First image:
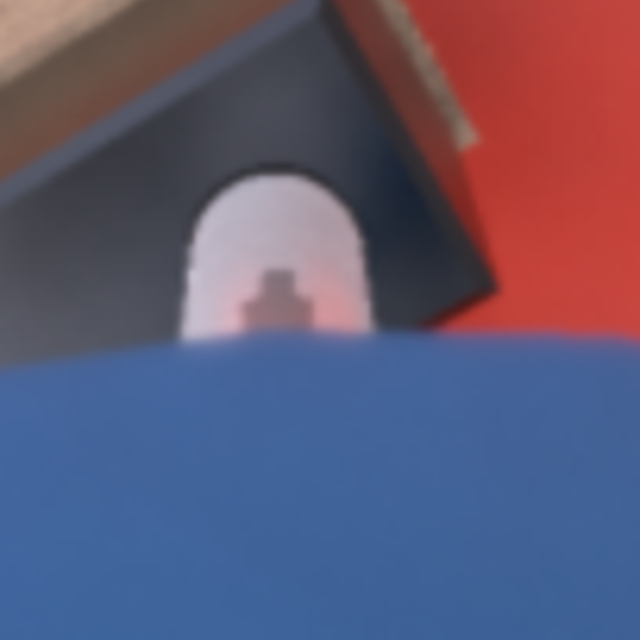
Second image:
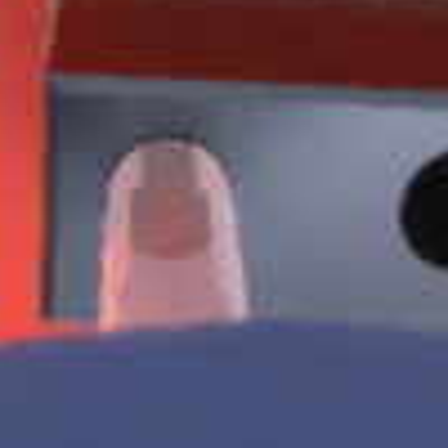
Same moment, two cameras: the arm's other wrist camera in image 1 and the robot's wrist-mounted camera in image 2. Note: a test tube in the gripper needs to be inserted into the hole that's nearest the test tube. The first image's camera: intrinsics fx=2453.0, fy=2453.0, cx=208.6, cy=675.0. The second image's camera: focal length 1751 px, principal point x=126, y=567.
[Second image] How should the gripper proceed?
It's lined up and straight, so push it straight in.
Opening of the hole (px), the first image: x=275, y=254
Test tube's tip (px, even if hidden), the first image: x=276, y=256
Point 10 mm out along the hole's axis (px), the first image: x=275, y=285
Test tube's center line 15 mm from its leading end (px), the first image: x=277, y=303
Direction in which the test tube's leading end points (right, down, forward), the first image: [0.02, -0.41, 0.91]
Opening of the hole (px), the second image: x=168, y=197
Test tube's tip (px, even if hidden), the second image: x=169, y=196
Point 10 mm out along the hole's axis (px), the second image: x=170, y=225
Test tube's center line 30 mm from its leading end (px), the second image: x=172, y=289
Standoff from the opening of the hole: 0.2 mm
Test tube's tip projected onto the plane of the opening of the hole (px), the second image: x=168, y=196
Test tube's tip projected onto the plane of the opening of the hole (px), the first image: x=276, y=255
